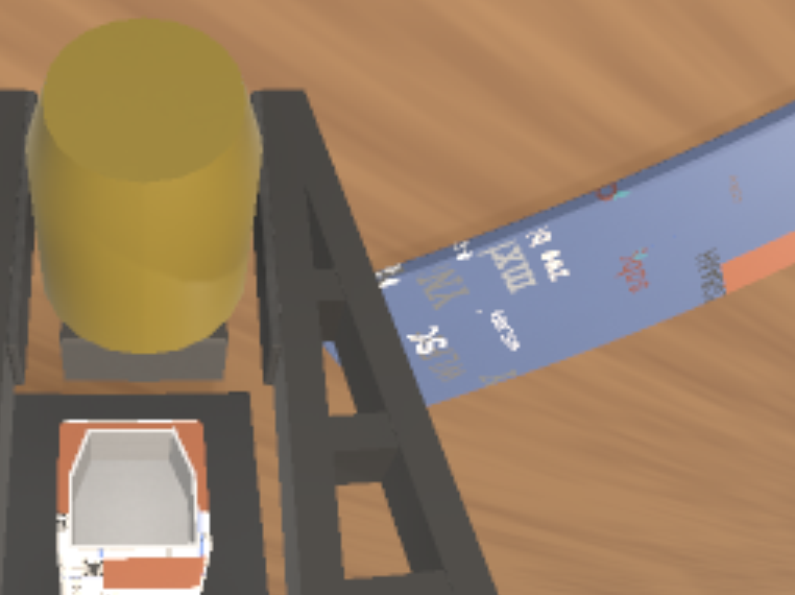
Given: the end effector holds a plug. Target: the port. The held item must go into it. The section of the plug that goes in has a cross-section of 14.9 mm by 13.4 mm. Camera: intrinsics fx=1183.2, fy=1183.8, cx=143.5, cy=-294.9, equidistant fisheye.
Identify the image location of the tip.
(143, 308)
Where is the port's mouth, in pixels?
(132, 487)
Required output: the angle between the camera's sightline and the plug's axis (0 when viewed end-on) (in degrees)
28°
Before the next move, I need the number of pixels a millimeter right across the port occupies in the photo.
8.7
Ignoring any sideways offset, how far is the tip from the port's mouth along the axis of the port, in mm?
40.9 mm
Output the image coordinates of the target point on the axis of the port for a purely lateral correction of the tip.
(142, 308)
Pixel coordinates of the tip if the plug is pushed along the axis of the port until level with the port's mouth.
(133, 487)
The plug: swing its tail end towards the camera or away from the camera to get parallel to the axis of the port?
away
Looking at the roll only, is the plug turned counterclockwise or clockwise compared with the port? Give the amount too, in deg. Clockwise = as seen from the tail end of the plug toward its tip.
clockwise, 1°
